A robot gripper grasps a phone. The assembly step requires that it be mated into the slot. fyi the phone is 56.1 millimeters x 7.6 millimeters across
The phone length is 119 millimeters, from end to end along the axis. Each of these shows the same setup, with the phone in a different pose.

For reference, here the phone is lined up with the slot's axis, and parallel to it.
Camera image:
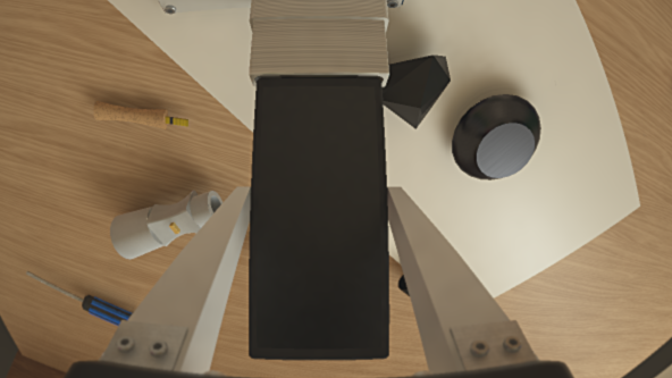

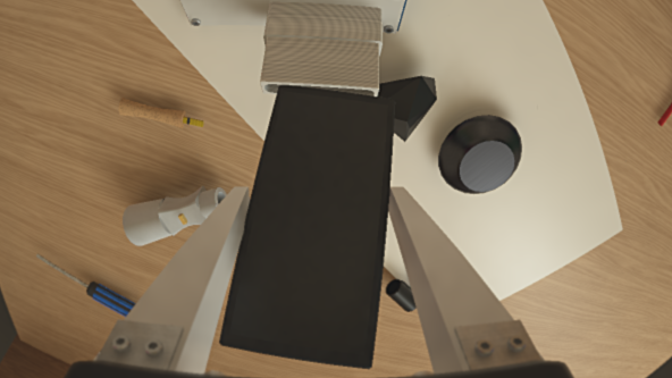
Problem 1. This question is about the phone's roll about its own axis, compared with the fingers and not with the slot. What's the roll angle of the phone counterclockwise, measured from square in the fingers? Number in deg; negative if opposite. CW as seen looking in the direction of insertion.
-1.3
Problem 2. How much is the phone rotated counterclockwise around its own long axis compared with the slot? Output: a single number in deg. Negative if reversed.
0.0
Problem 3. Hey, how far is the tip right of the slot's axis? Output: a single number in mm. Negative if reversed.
9
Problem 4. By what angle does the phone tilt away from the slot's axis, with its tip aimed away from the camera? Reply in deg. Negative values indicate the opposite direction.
10.5
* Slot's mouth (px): (319, 90)
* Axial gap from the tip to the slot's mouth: 11 mm

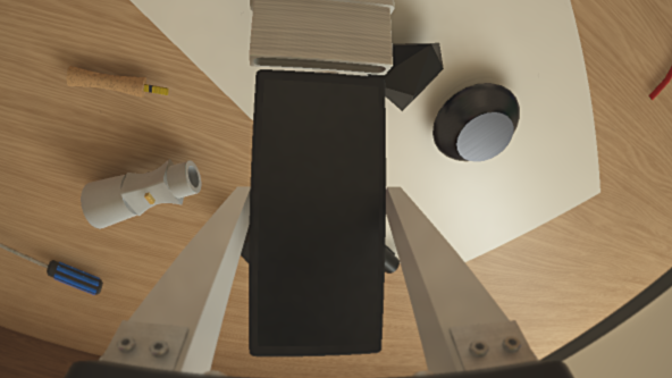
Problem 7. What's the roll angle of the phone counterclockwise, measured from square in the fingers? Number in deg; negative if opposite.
-7.8
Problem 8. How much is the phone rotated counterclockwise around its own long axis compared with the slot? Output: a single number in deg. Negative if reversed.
0.0
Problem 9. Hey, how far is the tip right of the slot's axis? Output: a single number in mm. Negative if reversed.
0
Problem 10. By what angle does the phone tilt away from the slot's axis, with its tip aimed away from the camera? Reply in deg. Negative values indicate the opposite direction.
0.0
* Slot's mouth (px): (320, 64)
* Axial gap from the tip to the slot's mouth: 4 mm

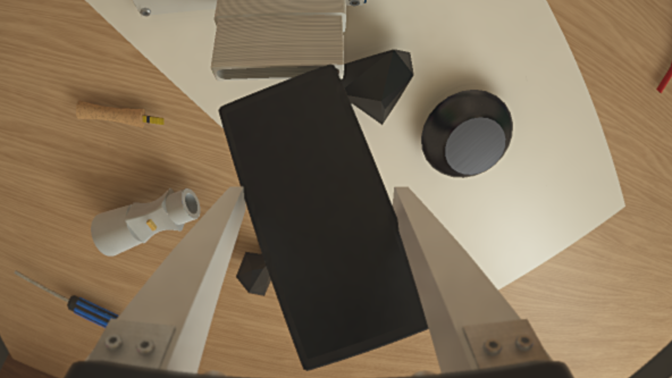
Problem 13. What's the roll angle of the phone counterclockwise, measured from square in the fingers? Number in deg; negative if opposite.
6.7
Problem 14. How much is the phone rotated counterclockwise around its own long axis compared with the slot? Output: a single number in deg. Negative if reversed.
6.9
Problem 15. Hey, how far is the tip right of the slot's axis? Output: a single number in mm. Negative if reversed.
0
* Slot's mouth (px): (277, 72)
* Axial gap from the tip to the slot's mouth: 10 mm

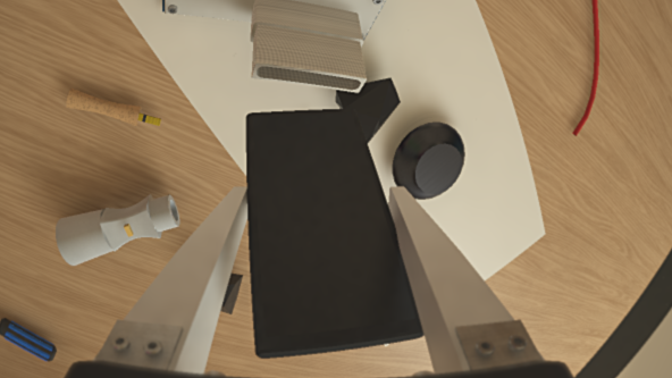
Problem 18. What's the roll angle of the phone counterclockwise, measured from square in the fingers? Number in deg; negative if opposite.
-3.4
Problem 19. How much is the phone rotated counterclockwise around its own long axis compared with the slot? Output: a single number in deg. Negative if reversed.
11.7
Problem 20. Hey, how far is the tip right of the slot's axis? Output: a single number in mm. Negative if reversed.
-5
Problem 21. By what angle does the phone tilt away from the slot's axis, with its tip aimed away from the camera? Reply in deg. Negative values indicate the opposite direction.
17.9
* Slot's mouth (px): (309, 78)
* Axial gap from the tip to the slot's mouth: 24 mm

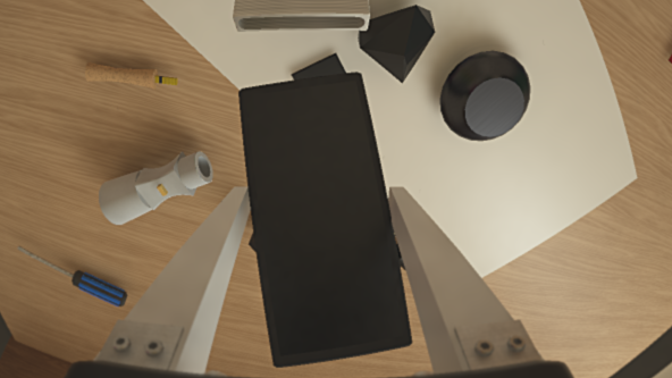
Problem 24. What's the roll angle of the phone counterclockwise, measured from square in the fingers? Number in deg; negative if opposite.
0.1
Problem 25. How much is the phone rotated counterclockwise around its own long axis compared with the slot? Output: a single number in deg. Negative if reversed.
0.0
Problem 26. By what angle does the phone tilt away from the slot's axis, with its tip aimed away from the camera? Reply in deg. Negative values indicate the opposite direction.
1.3
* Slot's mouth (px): (301, 22)
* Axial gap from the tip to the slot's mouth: 26 mm

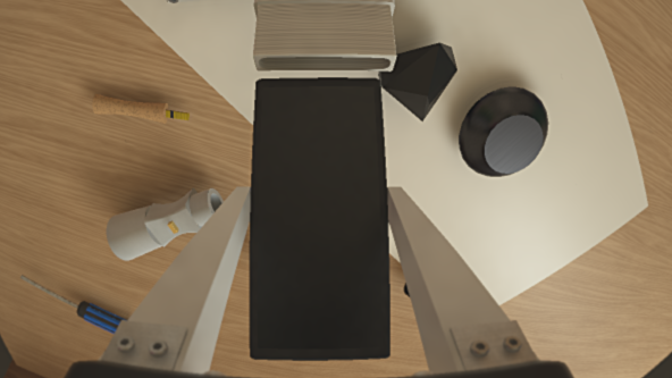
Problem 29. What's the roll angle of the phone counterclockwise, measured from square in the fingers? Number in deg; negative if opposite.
0.0
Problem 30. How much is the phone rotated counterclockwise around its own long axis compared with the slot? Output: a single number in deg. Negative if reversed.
0.0
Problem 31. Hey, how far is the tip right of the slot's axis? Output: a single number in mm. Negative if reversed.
-3
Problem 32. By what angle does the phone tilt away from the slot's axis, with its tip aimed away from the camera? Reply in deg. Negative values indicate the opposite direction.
-2.4
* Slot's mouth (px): (324, 62)
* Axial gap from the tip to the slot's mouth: 5 mm

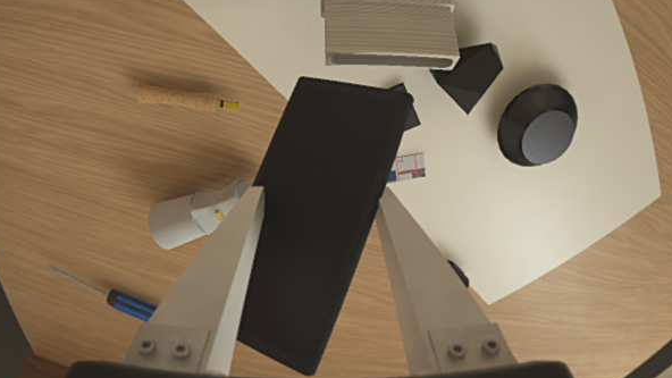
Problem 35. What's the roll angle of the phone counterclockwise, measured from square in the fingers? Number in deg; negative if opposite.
22.2
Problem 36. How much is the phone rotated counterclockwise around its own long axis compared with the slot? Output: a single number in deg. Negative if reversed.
22.0
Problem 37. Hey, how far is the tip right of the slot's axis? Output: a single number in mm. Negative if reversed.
-18
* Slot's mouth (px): (392, 60)
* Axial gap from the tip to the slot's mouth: 13 mm
